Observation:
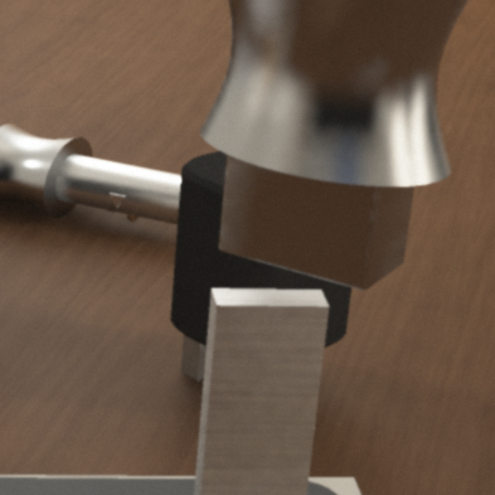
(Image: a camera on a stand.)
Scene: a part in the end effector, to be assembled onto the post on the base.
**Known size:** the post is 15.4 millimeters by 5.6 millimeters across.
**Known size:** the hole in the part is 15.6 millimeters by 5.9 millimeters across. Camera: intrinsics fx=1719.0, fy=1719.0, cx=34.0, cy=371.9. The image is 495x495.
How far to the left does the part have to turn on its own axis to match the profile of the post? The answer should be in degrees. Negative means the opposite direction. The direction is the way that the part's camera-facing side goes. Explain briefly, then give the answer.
Across its leading end, its midline runs from [238, 237] to [386, 277]
Matched to the post, that would run from [228, 255] to [391, 257]
So it's rolled about 37° to the left
=> -37
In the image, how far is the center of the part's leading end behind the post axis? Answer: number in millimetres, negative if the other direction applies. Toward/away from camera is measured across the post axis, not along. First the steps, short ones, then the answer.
Leading end at [310, 256], post at [269, 297]
Gap along the axis ≈ 6.0 mm
Pushed straight on, it lands at [306, 296]
Its miss has a component of 4.0 px away from the viewer
Scale that way ≈ 2.87 px/mm
Offset = 4.0 / 2.87 = 1.4 mm
=> 1.4
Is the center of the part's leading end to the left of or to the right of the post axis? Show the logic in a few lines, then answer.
Leading end at [310, 256], post at [269, 297]
Gap along the axis ≈ 6.0 mm
Pushed straight on, it lands at [306, 296]
Its miss has a component of 36.0 px to the right
Scale that way ≈ 7.33 px/mm
Offset = 36.0 / 7.33 = 4.9 mm
=> Right
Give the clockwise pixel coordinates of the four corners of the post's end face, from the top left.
[211, 288], [321, 289], [329, 306], [217, 305]
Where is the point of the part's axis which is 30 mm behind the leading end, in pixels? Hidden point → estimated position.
[334, 40]
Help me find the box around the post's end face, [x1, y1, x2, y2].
[211, 288, 329, 306]
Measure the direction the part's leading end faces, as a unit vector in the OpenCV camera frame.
[-0.03, 0.90, 0.44]
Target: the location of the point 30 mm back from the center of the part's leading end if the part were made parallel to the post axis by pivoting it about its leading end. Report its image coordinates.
[334, 40]
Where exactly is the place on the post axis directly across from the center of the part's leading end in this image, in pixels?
[273, 257]
